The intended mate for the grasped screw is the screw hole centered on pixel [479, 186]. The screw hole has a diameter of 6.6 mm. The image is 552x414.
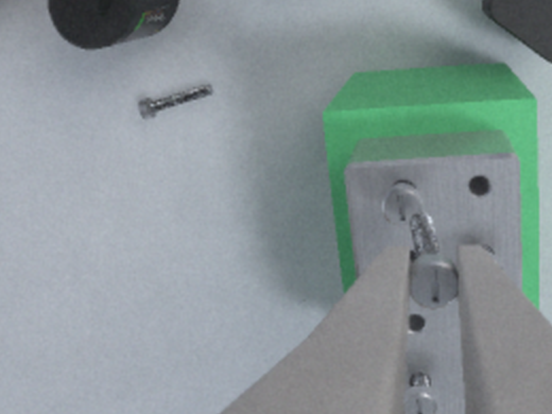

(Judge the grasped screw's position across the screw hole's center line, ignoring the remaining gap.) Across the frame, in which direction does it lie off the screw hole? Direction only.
left

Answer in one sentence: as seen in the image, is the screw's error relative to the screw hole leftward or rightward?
Its error is leftward.

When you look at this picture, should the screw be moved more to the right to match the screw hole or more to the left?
right

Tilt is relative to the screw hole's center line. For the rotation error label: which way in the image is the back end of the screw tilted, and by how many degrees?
Right, 5°

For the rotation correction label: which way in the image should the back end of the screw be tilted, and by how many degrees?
Left, 5°

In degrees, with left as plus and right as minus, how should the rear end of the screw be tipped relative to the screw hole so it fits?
+5°
